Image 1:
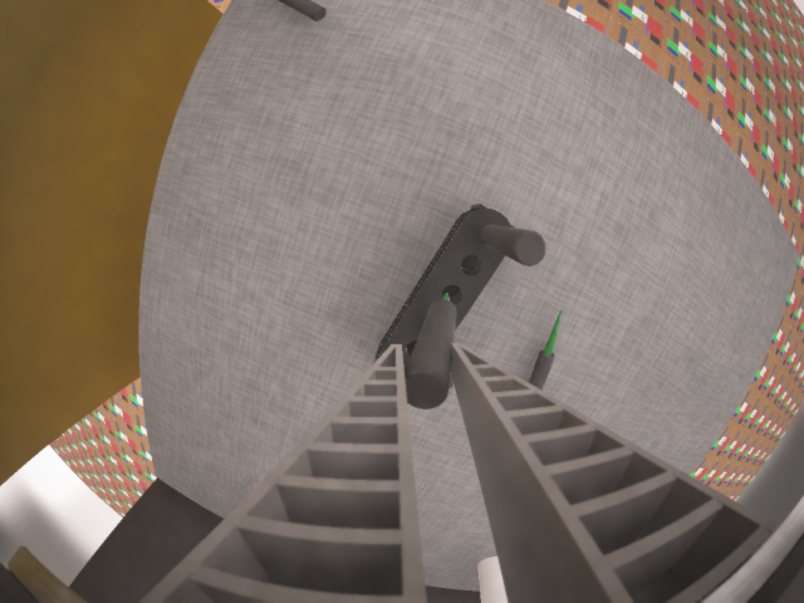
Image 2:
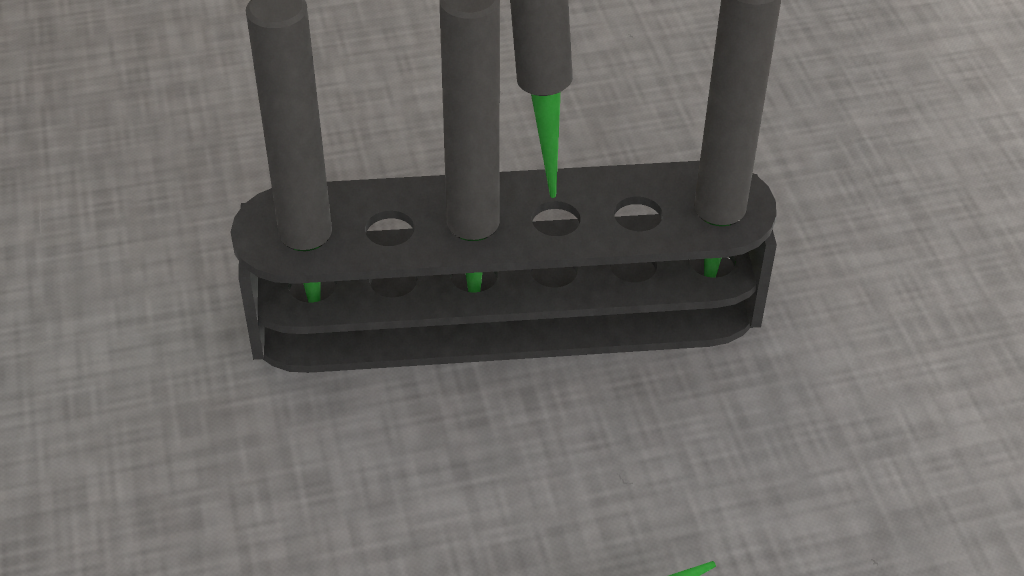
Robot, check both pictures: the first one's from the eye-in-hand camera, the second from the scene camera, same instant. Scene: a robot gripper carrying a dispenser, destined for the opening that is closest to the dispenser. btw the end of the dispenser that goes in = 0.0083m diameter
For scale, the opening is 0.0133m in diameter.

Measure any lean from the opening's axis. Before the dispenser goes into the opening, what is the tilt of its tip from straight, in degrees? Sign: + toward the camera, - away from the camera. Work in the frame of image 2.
+6°
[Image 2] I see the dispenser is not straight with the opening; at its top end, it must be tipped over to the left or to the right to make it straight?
It must be tipped to the right.
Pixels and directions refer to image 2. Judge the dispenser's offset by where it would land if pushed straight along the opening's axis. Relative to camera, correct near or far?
Near
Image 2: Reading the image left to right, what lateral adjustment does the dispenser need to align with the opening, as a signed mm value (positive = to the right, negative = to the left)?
+1.0 mm
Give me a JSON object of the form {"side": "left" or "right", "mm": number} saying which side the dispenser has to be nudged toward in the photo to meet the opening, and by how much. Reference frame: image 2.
{"side": "right", "mm": 1.0}
